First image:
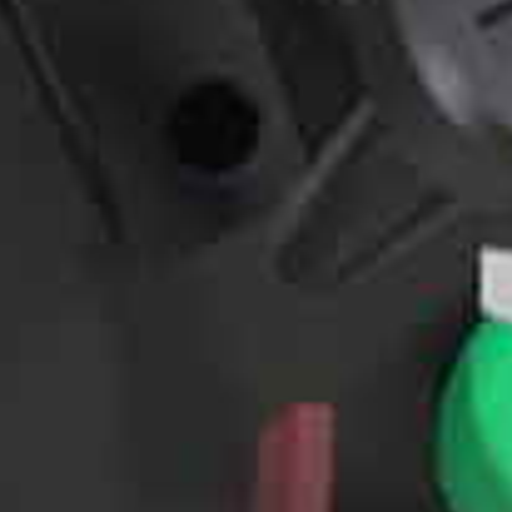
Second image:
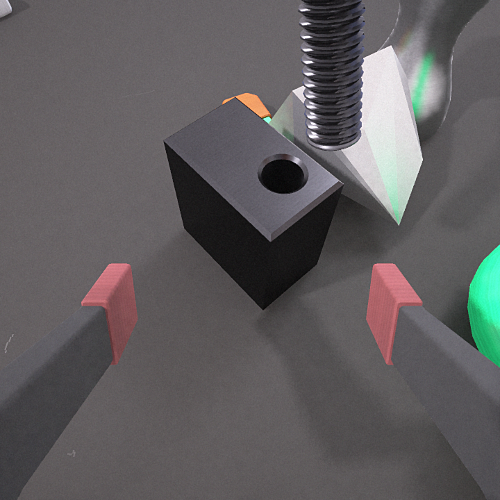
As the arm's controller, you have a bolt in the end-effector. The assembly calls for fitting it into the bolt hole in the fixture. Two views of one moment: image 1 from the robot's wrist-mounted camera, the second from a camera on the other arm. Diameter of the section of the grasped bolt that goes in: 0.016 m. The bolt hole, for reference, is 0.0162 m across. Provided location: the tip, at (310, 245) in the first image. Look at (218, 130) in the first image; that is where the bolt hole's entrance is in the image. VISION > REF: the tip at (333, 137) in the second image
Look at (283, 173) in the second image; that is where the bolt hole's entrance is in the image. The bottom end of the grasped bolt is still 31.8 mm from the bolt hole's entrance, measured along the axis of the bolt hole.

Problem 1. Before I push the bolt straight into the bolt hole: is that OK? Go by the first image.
No. Swing the bolt's back end 3.7° right and 19.7° down in the image, pivoting on its tip. Shift the bolt 7.3 mm left and 15.7 mm up in the image. Then push it straight in.

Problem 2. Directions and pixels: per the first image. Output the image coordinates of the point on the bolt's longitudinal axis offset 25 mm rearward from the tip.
(350, 210)

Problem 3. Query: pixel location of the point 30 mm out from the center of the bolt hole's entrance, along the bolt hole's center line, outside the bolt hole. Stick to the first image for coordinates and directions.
(260, 142)

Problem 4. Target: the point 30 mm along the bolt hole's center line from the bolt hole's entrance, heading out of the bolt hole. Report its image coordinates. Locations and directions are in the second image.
(290, 110)

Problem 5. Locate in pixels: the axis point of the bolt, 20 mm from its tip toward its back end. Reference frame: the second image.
(332, 67)

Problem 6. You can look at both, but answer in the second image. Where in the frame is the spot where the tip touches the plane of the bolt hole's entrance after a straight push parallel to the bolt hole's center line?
(316, 201)

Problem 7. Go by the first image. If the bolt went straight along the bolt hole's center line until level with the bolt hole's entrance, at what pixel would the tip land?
(259, 217)

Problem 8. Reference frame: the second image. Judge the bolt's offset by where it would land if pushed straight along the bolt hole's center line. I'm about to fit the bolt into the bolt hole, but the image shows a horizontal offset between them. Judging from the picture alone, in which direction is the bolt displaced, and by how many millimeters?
Right, 13.9 mm.
